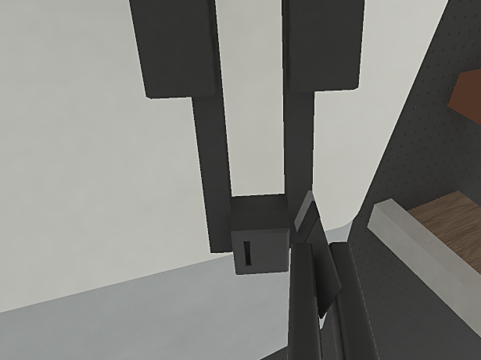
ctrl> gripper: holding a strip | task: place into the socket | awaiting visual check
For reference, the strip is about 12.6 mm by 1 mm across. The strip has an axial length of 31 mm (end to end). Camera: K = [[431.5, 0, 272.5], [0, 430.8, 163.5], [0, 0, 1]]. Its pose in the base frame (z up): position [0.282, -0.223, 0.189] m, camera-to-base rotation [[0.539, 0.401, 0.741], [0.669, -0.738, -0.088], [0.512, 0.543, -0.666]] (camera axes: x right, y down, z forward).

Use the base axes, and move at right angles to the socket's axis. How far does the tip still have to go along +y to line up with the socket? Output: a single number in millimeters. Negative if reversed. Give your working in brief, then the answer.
Move right ≈ -17.8 mm, along [0.51, 0.73, 0.46]
Move farther from the camera ≈ 26.5 mm, along [0.82, -0.57, -0.02]
y: -17.8 × 0.73 + 26.5 × -0.57 = -28.1 mm
So: -28.1
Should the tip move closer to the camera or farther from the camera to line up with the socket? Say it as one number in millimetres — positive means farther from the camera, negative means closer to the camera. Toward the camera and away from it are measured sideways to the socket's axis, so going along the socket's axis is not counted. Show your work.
Tip at [302, 206], socket at [247, 254]
Gap along the axis ≈ 4.8 mm
Pushed straight in, it lands at [300, 194]
Its miss has a component of 55.1 px closer to the camera
Scale that way ≈ 2.08 px/mm
Offset = 55.1 / 2.08 = 26.5 mm
So: 26.5
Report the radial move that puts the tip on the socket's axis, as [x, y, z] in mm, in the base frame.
[12.7, -28.0, -8.7]
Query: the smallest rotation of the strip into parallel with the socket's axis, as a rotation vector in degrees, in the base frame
[5, -2, 1]
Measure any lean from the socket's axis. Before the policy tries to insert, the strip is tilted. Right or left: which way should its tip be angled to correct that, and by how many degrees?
Right, 5 degrees
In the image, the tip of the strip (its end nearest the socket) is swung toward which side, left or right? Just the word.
left
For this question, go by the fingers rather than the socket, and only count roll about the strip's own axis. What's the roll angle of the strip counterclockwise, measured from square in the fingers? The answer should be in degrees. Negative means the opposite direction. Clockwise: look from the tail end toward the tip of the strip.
-17
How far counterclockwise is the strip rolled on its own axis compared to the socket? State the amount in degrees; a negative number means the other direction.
-17
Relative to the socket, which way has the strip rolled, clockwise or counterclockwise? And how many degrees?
17° clockwise
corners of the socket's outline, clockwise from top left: [244, 241], [249, 241], [250, 265], [246, 265]
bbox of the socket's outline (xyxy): [244, 241, 250, 265]
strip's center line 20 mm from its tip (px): [319, 265]
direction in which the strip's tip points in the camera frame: [-0.15, -0.64, 0.75]
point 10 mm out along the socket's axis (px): [248, 280]
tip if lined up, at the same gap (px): [247, 266]
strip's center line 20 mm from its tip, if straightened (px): [312, 267]
